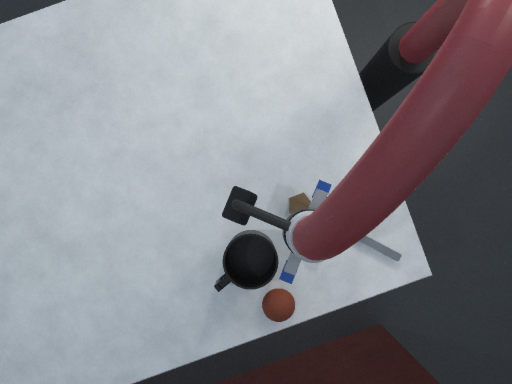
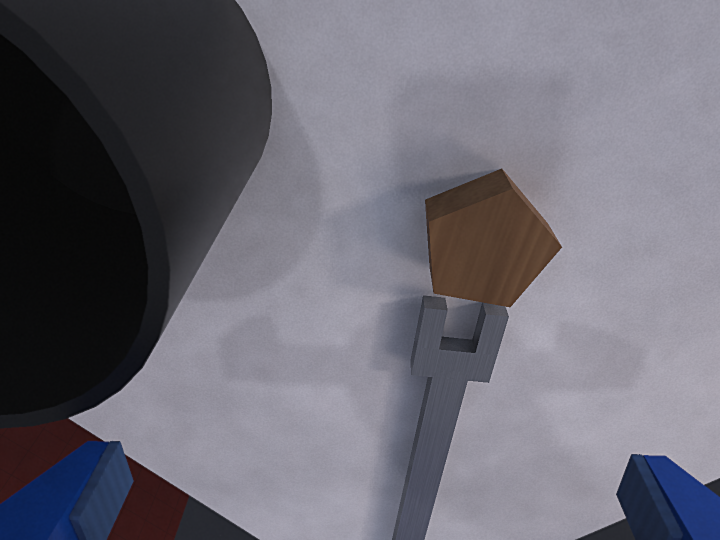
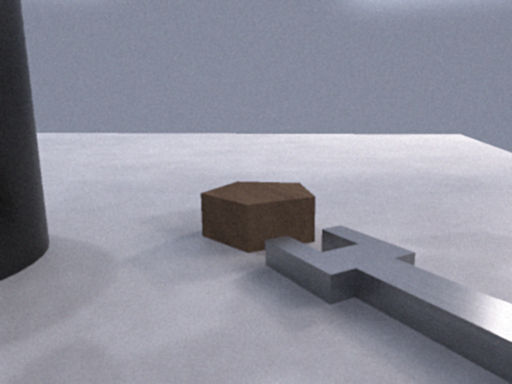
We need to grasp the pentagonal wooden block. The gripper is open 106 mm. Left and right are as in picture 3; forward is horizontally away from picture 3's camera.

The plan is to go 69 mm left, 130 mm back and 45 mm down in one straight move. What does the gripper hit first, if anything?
Nothing
